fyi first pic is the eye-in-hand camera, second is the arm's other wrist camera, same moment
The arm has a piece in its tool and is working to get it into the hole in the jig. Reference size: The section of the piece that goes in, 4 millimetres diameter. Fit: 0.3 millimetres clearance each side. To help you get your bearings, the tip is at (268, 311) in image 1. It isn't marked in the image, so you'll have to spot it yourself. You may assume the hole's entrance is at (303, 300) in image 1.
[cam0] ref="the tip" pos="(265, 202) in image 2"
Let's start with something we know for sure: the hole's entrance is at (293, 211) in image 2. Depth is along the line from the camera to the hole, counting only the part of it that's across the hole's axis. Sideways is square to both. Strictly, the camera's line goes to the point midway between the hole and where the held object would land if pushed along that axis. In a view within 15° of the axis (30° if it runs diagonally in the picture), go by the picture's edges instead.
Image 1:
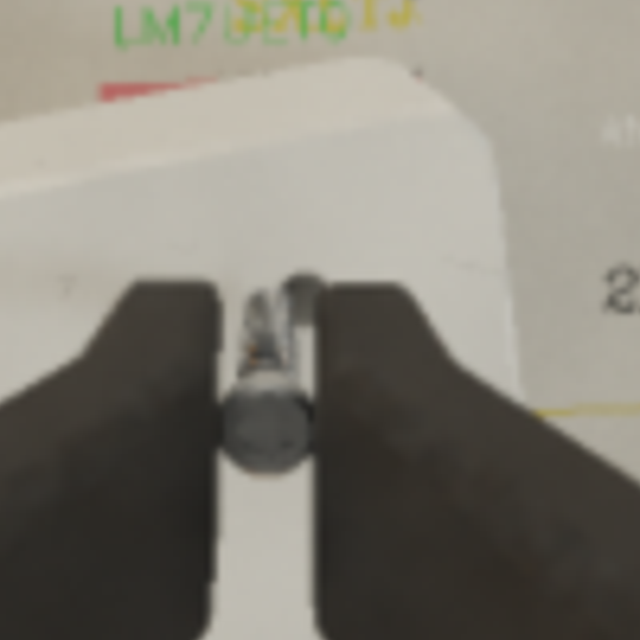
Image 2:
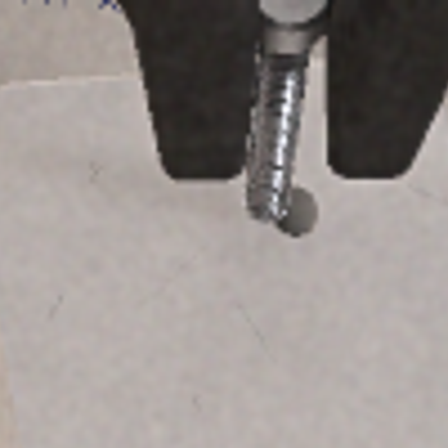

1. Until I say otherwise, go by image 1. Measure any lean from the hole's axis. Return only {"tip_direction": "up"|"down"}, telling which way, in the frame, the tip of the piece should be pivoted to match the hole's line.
{"tip_direction": "up"}
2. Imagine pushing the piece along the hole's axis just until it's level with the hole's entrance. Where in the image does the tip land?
(264, 305)
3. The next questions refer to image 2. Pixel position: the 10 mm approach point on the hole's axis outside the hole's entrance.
(326, 153)
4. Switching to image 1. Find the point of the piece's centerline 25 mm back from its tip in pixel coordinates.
(266, 413)
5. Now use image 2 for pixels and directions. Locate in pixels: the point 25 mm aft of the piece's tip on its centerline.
(287, 20)
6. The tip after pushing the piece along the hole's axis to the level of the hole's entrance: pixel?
(261, 211)
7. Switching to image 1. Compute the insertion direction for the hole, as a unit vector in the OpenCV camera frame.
[-0.13, -0.41, 0.90]
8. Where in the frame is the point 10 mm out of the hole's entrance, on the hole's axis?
(331, 341)
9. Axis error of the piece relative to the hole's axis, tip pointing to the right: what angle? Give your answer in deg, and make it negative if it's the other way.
11
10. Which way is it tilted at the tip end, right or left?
right
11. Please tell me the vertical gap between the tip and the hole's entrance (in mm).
1.6 mm
